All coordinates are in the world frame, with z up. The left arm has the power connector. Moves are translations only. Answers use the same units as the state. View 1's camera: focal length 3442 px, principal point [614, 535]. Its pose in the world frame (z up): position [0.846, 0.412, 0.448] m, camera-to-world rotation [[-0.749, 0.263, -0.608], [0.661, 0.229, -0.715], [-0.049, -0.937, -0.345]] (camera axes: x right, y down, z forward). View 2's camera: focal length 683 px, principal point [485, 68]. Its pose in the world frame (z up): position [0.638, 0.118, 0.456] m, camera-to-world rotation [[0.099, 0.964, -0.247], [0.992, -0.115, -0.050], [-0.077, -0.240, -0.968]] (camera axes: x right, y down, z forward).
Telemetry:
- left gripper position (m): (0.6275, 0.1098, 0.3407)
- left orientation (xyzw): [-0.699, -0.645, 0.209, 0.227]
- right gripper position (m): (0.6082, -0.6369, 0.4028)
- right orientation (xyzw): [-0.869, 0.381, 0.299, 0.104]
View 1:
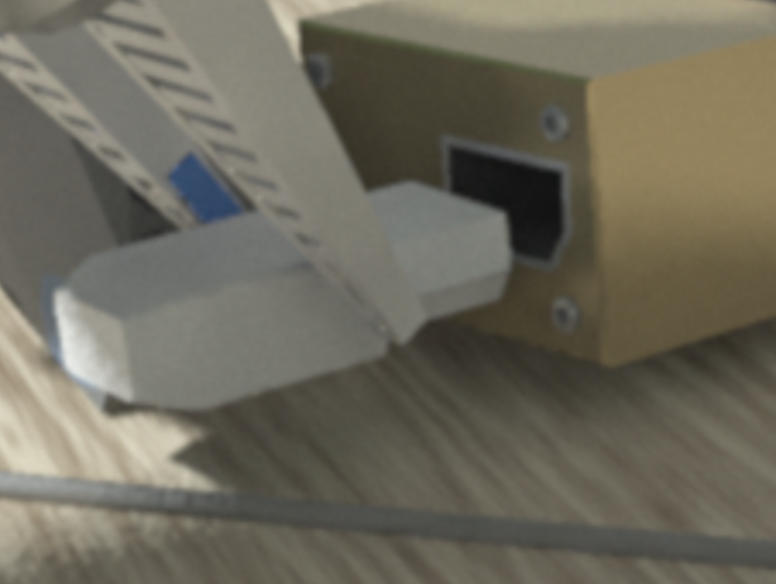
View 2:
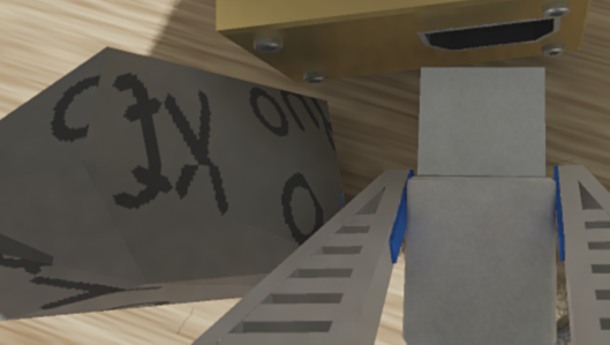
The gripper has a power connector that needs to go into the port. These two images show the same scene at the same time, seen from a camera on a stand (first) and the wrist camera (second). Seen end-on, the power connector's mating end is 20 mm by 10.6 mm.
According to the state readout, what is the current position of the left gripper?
(0.6275, 0.1098, 0.3407)

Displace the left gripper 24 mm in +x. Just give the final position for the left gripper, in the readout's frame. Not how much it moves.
(0.6515, 0.1098, 0.3407)

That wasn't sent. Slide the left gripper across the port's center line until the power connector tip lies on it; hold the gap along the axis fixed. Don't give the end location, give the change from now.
(0.0000, 0.0019, 0.0035)
